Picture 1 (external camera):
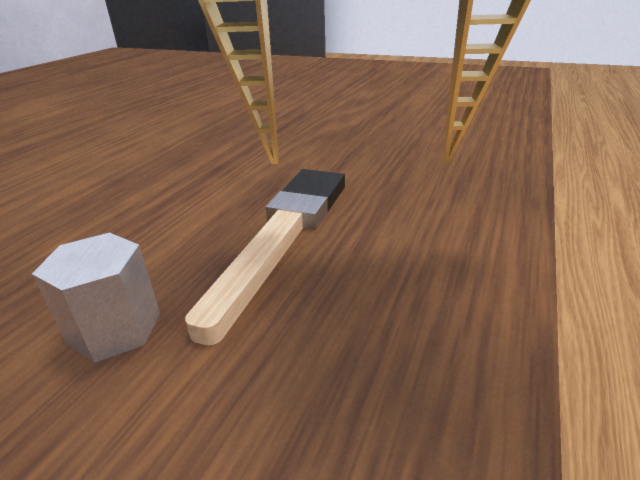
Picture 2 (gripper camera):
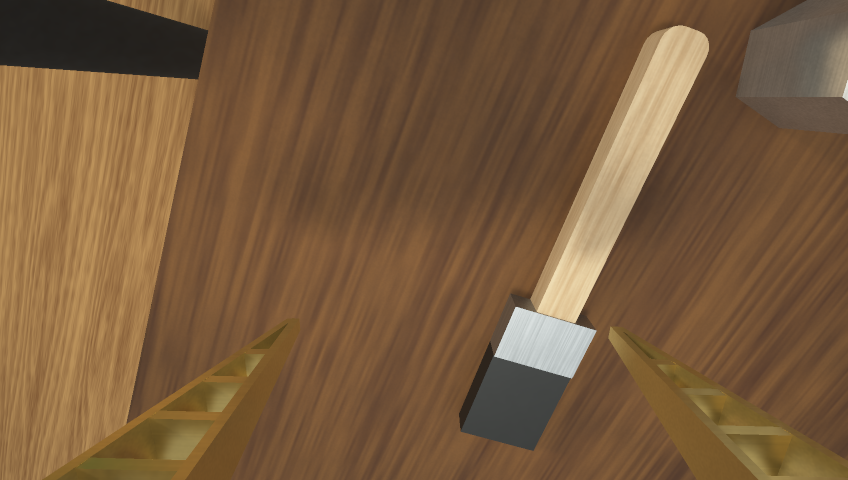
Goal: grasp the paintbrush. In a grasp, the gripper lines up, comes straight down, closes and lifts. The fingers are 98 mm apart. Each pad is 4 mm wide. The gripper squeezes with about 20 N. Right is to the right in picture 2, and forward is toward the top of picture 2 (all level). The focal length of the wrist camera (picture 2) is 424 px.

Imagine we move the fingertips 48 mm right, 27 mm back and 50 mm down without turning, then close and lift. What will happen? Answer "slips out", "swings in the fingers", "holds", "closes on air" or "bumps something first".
holds
